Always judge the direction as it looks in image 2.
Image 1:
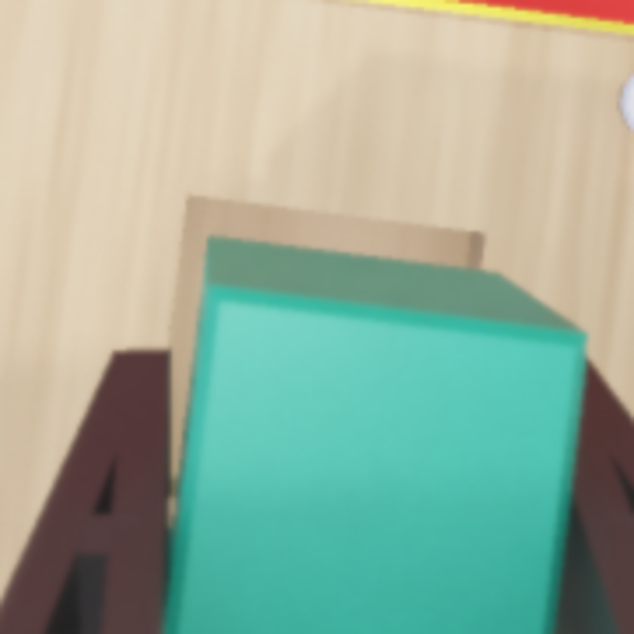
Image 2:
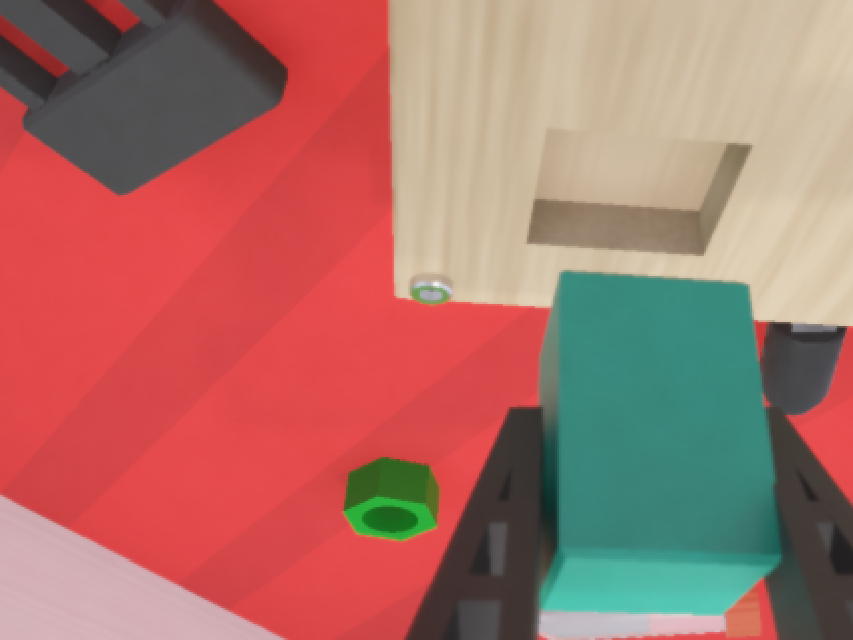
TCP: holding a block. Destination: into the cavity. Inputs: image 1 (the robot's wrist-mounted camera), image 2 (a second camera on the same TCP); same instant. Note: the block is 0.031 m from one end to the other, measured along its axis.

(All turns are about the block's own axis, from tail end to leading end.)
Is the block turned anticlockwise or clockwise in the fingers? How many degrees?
clockwise, 7°
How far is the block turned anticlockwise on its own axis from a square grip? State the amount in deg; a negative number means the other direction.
-7
